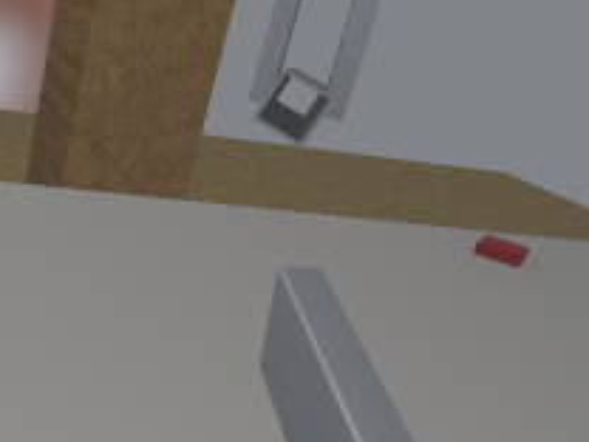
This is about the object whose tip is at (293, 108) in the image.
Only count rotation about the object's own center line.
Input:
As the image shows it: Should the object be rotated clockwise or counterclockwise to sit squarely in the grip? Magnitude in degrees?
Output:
Counterclockwise, 18°

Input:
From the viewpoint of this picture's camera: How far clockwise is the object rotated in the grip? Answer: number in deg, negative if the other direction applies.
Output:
18

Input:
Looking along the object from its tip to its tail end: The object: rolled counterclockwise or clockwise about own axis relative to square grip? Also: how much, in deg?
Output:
Clockwise, 18°

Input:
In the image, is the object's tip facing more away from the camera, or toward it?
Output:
Toward
